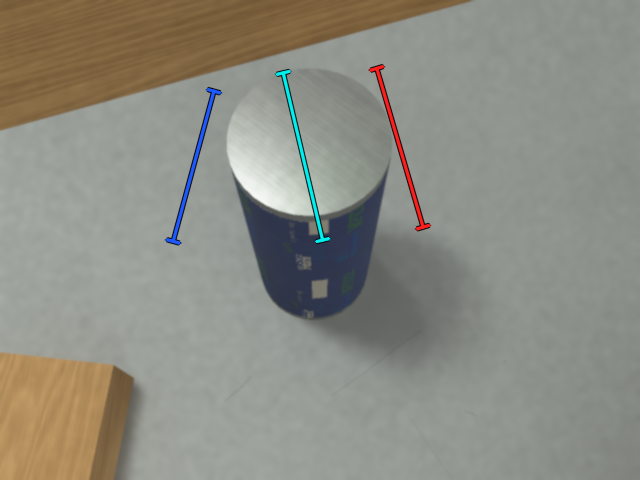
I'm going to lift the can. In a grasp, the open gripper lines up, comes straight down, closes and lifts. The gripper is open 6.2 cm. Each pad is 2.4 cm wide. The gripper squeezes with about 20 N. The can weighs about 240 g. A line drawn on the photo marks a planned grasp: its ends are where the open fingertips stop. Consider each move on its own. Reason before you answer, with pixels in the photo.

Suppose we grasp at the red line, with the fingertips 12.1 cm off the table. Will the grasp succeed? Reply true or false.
Open fingertips: [376, 68] and [423, 227]
Way in: clear.
The fingers overlap it by 1.3 cm from their tips.
They meet a corner or a slope.
That's too steep for friction to hold.
Answer: false

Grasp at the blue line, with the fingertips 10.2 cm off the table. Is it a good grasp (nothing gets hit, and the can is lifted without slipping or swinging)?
Open fingertips: [173, 241] and [213, 91]
Way in: clear.
Between the pads: nothing. They close 0.5 cm to the side of it.
Answer: No.
